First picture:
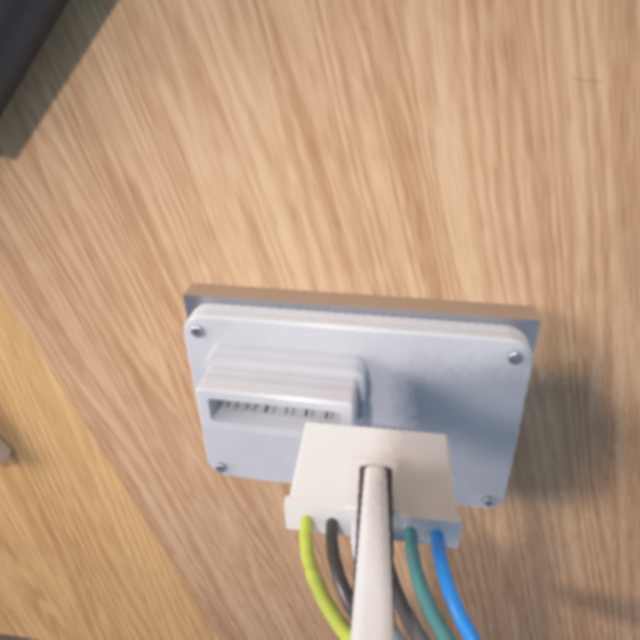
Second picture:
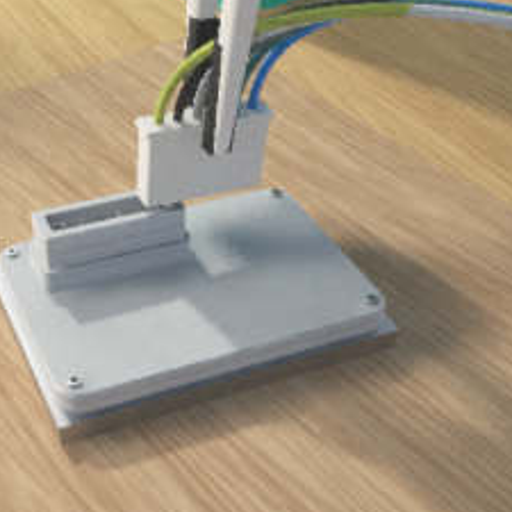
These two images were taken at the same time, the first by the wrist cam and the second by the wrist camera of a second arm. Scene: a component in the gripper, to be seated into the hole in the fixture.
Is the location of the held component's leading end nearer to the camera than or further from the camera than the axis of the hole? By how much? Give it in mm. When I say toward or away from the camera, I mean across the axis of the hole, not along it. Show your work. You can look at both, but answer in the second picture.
The second picture: leading end at (199, 190), hole at (109, 210)
The first picture: leading end at (375, 438), hole at (274, 416)
Let g be the gap along the axis, d the offset away from the second picture's camera, and s the offset to the right in the second picture
s ≈ 27.9 mm
In the second picture it looks 5.6 mm out along the axis: 0.84 g + 0.55 d - 0.04 s = 5.6
In the first picture it looks -3.1 mm out along the axis: 0.76 g - 0.64 d + 0.06 s = -3.1
Solving: g = 1.8 mm, d = 9.5 mm
=> 9.5 mm further

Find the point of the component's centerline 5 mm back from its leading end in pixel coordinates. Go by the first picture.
(374, 453)

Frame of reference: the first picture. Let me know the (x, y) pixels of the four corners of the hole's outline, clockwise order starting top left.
(207, 398), (341, 412), (342, 435), (211, 420)

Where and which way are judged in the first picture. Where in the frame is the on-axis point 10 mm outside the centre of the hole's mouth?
(264, 446)

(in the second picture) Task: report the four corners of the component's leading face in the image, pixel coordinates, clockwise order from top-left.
(136, 193), (248, 172), (260, 186), (146, 208)

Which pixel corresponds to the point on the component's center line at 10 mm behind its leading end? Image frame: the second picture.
(201, 160)

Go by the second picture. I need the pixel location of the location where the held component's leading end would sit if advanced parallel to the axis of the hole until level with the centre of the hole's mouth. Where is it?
(198, 194)

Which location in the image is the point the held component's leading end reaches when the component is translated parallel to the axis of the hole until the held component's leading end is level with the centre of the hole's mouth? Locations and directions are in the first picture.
(375, 433)

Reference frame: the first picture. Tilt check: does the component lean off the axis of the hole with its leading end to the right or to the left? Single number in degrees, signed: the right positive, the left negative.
-2

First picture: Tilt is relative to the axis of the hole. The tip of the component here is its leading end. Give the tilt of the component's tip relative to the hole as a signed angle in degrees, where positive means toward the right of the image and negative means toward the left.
-2°
